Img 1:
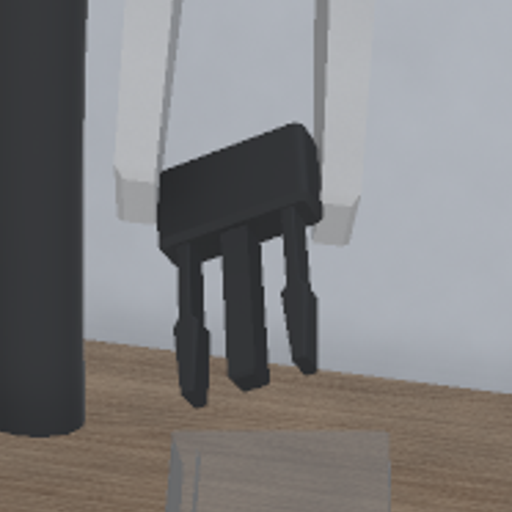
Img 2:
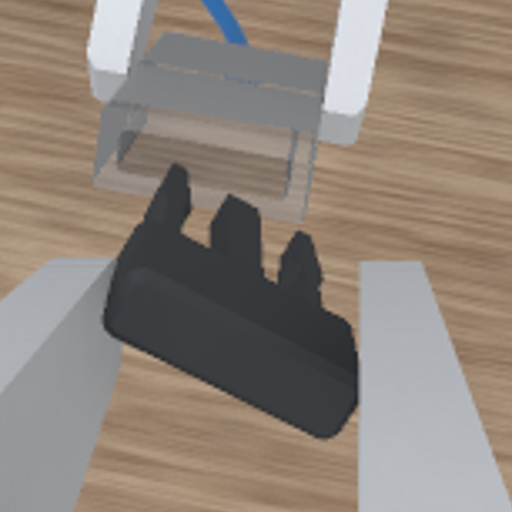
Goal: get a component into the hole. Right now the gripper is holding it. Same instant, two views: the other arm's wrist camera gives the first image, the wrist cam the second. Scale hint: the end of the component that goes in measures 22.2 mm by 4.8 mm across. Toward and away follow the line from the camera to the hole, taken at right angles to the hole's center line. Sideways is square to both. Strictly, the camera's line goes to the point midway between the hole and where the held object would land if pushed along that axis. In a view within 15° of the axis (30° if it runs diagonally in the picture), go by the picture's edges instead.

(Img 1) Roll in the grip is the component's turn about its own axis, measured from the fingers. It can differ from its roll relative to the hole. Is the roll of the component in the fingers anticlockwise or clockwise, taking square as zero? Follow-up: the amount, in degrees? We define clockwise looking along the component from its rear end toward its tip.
clockwise, 31°
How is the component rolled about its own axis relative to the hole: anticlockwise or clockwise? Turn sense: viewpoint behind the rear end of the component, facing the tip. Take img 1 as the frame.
clockwise
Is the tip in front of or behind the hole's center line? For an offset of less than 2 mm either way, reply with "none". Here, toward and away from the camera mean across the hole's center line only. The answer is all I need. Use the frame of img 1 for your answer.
behind
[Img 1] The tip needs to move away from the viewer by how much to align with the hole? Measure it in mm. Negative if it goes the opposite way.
-3
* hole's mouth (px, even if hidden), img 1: [283, 452]
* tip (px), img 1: [249, 383]
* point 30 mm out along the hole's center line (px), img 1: [290, 275]
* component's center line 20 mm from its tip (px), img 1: [242, 271]
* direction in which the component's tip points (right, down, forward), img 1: [0.10, 0.90, -0.43]
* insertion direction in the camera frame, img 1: [0.00, 0.90, -0.43]
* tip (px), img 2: [234, 215]
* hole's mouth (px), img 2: [204, 165]
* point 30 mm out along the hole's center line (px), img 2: [173, 238]
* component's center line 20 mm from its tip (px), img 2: [235, 274]
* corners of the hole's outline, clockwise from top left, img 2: [120, 128], [293, 160], [286, 201], [114, 171]
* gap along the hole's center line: 12 mm
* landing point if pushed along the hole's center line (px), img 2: [243, 187]
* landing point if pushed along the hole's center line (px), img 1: [244, 459]
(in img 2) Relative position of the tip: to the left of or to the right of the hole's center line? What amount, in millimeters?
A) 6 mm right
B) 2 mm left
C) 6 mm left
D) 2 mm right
A
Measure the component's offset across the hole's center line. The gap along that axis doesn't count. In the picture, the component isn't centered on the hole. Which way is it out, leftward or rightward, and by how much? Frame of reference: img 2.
Rightward, 6 mm
